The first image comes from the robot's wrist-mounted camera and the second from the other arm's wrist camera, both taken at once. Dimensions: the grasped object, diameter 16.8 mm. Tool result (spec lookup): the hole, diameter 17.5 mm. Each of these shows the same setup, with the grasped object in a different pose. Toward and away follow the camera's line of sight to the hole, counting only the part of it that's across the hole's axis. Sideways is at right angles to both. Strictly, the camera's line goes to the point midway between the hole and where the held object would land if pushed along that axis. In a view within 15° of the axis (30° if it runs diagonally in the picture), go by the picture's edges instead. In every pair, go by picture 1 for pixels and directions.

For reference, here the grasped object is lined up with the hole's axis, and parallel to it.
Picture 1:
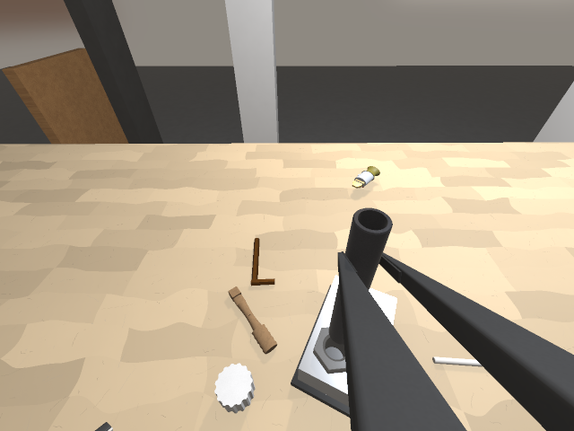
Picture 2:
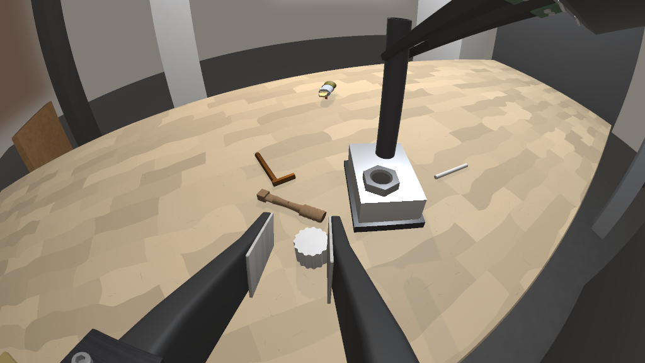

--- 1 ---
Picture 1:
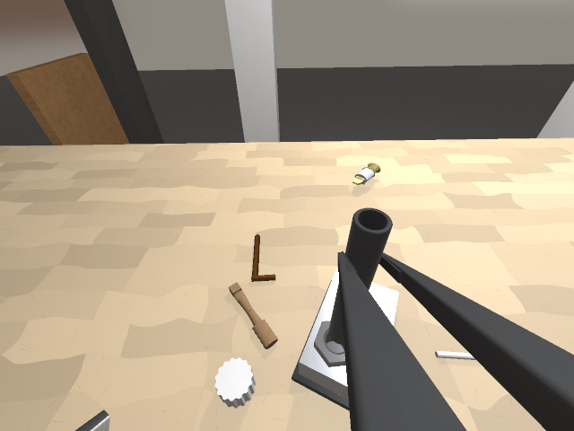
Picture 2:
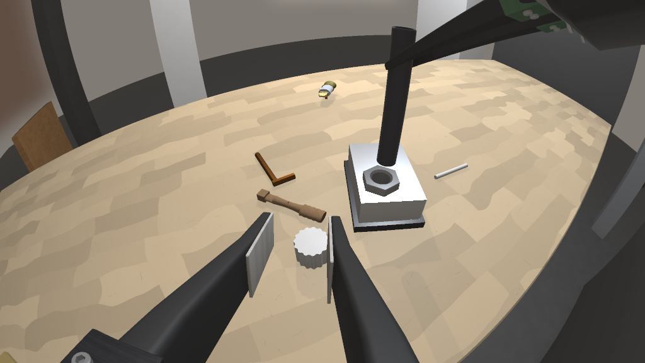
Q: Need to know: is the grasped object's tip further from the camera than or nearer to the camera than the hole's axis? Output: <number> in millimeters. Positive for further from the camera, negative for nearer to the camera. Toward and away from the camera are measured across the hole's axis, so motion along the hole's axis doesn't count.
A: -2.7

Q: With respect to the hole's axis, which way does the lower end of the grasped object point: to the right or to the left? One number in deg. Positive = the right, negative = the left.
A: -1

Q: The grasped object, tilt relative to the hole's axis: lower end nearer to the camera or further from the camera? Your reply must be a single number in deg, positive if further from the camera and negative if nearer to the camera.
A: 0
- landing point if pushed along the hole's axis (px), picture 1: [337, 343]
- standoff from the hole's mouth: 19.9 mm

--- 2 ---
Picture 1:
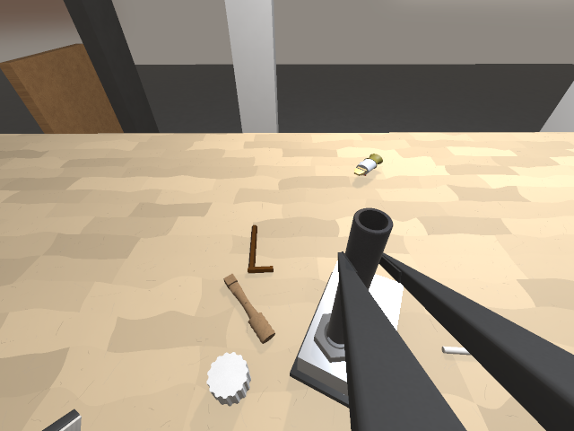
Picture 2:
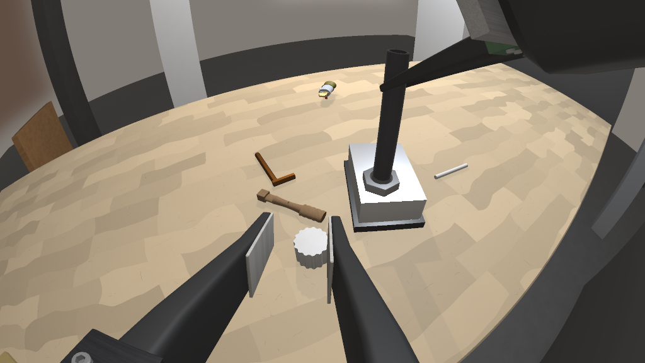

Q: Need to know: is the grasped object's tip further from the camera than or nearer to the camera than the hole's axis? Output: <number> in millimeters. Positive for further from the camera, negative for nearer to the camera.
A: 0.0

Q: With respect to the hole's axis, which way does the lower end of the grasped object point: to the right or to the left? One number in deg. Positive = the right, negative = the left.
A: -1
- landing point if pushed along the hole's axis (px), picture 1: [338, 333]
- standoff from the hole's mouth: 2.3 mm

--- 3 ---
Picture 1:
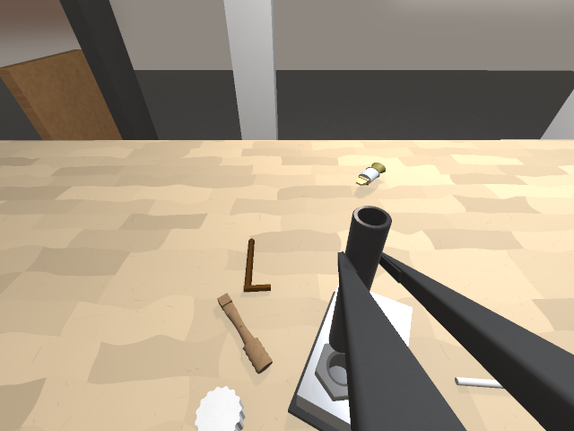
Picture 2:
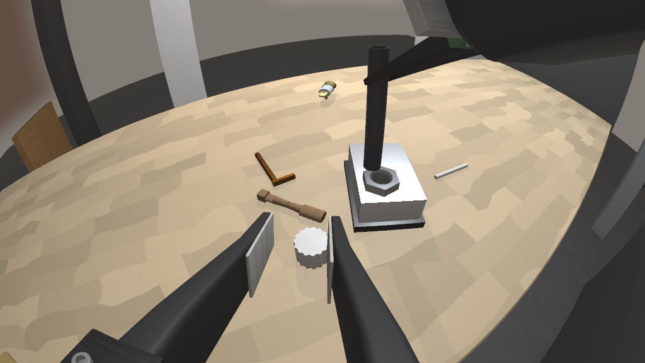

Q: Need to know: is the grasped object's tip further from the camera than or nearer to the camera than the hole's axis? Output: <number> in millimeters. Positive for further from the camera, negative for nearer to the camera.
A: 15.4

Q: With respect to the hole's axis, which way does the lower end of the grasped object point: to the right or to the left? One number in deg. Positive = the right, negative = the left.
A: 1

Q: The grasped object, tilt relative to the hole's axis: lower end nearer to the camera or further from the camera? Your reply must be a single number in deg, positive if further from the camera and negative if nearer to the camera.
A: -3
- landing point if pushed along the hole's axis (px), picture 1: [340, 340]
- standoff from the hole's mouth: 0.6 mm
